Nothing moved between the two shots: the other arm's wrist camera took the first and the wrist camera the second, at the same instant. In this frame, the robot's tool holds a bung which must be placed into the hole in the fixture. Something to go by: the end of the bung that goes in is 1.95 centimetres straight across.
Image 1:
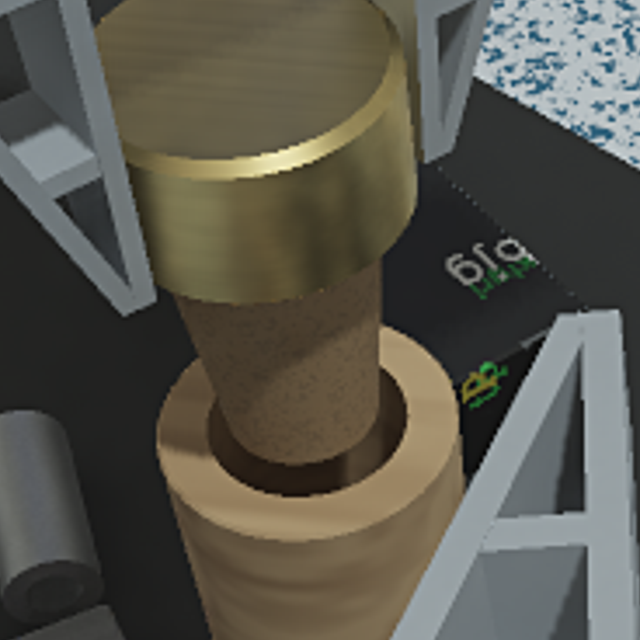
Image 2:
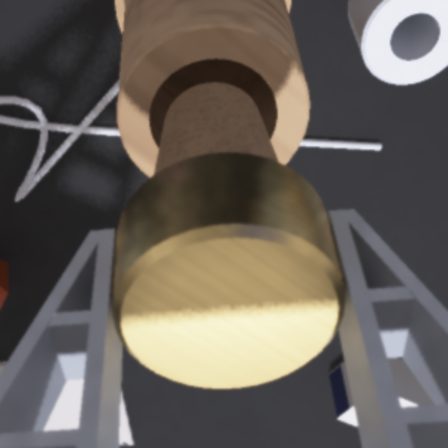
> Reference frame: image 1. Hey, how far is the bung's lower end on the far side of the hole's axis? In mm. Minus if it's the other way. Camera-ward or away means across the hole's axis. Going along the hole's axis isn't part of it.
-0.1
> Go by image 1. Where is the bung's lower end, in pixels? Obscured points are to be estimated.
(303, 406)
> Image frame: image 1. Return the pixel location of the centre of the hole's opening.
(307, 419)
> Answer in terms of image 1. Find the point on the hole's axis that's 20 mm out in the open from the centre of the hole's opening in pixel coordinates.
(279, 272)
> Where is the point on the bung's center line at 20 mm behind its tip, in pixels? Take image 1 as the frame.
(273, 255)
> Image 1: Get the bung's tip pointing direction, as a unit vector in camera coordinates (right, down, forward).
[0.01, 0.59, 0.81]
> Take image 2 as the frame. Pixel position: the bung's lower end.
(212, 127)
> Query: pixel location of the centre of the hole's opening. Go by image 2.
(213, 119)
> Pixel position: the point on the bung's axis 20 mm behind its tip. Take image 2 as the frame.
(219, 208)
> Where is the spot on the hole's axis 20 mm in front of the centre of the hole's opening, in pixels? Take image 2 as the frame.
(220, 199)
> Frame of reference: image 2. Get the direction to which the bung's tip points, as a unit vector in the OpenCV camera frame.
[-0.02, -0.75, 0.67]
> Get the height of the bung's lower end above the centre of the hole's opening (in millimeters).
2.1 mm
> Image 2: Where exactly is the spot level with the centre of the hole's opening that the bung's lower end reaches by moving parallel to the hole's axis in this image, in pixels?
(211, 120)
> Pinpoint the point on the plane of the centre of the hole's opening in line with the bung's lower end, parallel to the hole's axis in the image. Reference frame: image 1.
(305, 420)
